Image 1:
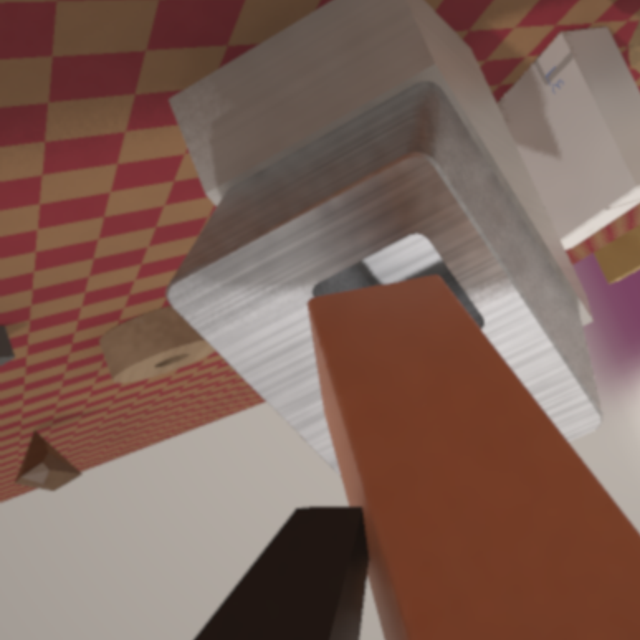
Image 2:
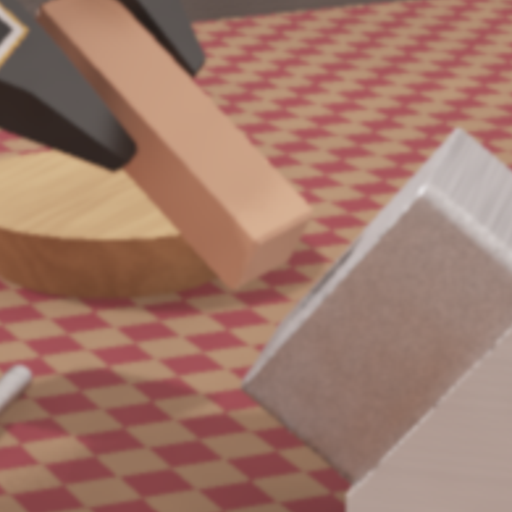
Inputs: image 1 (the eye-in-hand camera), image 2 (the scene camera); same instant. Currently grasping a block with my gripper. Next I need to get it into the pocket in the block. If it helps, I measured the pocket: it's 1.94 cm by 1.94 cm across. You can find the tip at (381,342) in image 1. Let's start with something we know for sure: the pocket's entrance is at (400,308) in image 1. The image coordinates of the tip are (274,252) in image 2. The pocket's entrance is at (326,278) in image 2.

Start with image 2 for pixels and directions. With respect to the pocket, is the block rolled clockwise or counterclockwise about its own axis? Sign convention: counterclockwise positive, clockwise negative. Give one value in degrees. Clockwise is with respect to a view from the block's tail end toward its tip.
-28
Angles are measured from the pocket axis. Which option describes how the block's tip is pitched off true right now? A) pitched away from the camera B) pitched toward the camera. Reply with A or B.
B
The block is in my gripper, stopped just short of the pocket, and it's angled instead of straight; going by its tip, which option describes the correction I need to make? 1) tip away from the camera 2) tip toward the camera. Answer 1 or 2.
1
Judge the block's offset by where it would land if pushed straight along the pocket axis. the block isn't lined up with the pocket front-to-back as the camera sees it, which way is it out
back, away from the camera
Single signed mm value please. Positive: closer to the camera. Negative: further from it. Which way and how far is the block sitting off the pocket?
-1.1
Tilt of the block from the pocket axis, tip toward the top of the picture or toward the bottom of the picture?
Down
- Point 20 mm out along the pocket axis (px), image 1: (388,400)
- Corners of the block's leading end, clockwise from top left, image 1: (313,300), (432,278), (441,380), (330,406)
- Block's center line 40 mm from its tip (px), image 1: (476,543)
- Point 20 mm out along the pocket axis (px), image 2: (252,216)
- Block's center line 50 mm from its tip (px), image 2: (123,88)
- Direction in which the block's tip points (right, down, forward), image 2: [0.58, 0.71, -0.39]
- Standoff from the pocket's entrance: 11.6 mm
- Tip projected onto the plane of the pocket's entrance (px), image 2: (317,289)
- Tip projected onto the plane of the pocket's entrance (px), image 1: (389,293)
